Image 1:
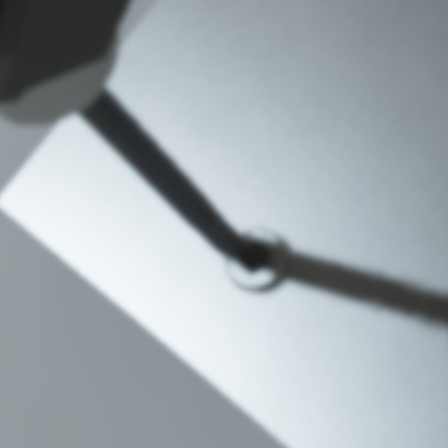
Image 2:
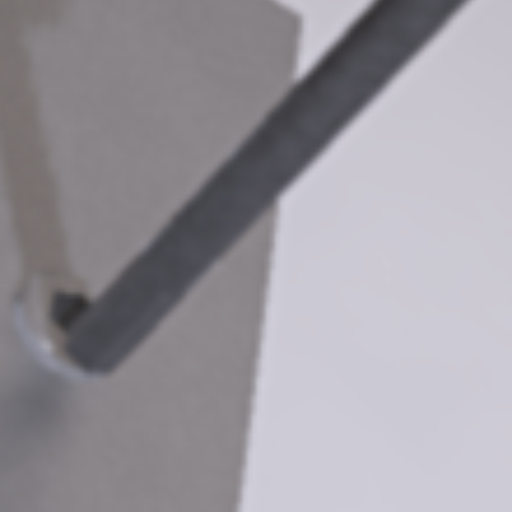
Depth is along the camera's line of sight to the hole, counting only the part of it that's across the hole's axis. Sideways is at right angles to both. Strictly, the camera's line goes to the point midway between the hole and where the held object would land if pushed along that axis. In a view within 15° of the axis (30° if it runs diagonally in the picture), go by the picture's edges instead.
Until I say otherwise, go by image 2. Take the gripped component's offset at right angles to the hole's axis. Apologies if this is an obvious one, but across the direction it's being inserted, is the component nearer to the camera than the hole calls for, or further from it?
nearer
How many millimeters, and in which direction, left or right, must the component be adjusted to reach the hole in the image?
2.1 mm, left
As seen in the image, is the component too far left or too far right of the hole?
Too far right
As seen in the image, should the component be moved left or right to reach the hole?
Left
